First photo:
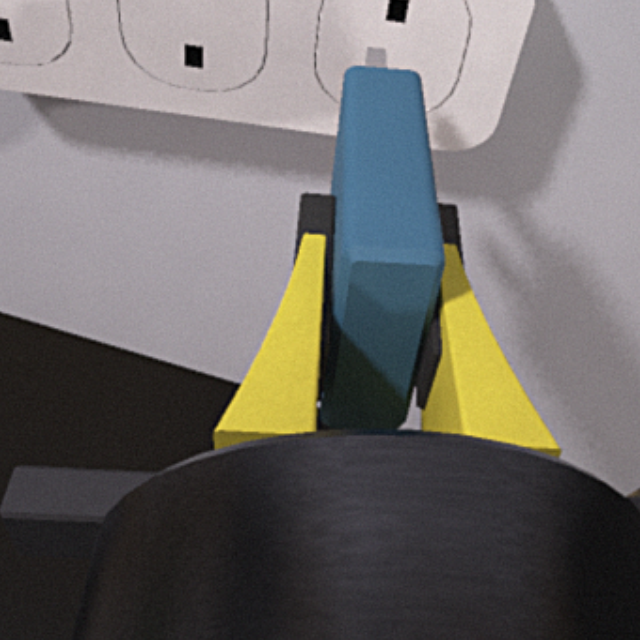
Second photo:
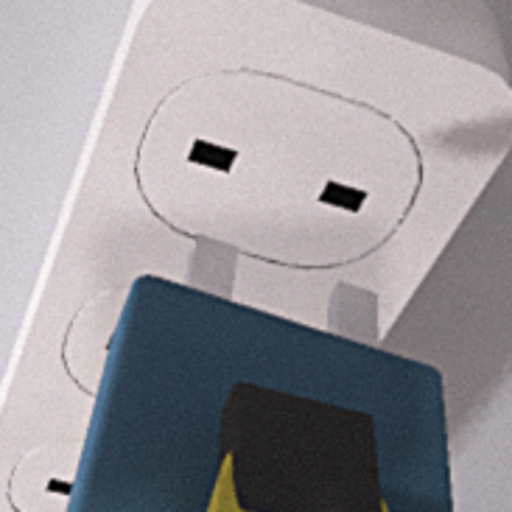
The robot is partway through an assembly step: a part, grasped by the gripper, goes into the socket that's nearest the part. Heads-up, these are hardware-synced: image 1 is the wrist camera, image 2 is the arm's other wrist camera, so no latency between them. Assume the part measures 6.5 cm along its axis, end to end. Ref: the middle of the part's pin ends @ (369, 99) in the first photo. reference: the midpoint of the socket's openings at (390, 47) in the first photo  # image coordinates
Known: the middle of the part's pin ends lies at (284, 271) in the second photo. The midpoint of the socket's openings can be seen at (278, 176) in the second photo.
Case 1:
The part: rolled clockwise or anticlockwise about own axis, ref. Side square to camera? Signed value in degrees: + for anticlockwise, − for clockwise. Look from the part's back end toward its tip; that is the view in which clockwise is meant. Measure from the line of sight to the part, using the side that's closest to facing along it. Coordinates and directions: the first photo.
-8
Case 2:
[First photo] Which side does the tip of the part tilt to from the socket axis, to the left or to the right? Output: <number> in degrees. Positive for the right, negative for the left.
-5
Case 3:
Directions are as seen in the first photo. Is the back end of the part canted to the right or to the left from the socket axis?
right
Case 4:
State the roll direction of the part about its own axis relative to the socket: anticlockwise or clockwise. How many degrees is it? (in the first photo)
1° anticlockwise
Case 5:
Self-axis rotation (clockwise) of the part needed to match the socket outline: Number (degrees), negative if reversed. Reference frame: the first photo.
1
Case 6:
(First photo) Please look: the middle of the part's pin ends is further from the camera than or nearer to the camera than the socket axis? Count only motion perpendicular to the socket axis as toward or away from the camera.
further
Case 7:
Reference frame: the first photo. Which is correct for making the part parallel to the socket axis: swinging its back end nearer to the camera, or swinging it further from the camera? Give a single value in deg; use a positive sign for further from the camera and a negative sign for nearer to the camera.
4
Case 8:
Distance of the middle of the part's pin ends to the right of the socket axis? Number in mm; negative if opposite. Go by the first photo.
-3.8
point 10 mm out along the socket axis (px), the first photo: (388, 73)
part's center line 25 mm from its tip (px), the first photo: (371, 176)
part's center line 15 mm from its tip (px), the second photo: (278, 338)
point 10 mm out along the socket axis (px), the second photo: (277, 218)
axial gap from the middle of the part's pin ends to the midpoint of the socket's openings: 16.9 mm
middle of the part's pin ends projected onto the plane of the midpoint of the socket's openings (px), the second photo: (285, 197)
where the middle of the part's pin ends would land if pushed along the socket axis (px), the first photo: (374, 54)
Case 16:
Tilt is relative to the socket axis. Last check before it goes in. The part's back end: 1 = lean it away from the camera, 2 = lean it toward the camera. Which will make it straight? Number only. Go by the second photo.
1
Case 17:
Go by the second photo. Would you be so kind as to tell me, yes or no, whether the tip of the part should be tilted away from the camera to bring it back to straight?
No
